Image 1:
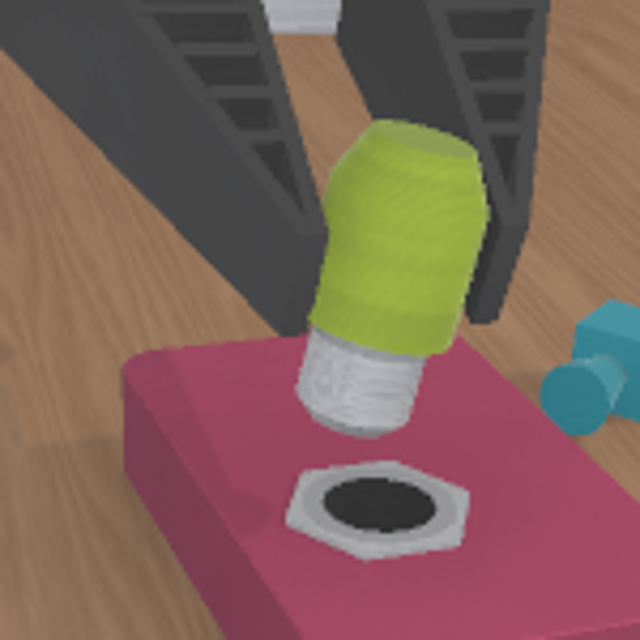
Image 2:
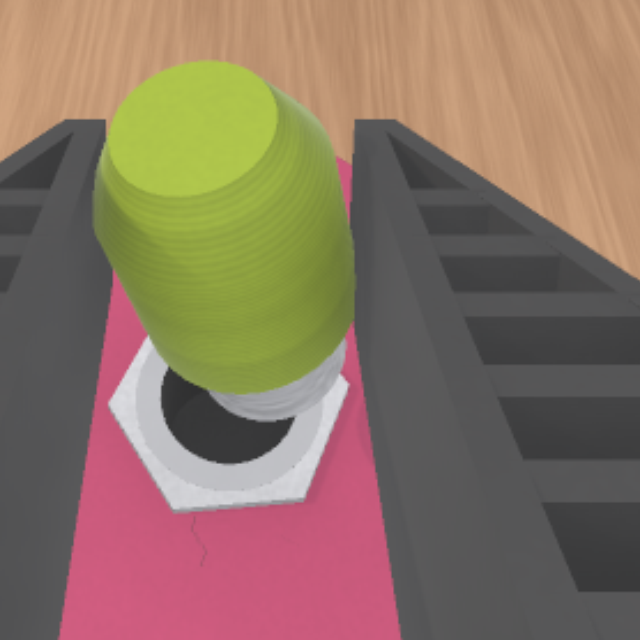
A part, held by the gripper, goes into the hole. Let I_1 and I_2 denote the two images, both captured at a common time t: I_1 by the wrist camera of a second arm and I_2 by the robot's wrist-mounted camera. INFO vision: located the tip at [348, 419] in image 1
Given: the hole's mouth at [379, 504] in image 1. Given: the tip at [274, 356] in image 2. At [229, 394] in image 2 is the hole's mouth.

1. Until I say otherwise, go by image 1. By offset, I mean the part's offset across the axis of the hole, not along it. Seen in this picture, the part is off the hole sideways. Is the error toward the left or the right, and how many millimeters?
Toward the left, 5.1 mm
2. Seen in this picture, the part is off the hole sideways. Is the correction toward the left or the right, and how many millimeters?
Toward the right, 5.1 mm
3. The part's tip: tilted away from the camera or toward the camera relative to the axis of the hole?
Toward
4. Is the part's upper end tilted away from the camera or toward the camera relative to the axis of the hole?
Away
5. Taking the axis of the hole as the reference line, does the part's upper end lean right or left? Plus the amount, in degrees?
Right, 11 deg
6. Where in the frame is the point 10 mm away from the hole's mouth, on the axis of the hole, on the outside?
[384, 439]
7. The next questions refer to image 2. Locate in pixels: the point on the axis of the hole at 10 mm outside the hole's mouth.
[229, 350]
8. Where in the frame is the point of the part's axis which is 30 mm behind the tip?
[214, 188]
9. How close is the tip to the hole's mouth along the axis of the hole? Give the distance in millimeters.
12.4 mm
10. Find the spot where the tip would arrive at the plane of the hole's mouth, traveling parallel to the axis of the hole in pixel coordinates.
[271, 410]
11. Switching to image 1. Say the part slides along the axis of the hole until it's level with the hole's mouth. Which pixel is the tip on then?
[342, 501]
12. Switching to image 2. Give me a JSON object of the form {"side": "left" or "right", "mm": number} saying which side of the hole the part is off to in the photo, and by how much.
{"side": "right", "mm": 4.8}
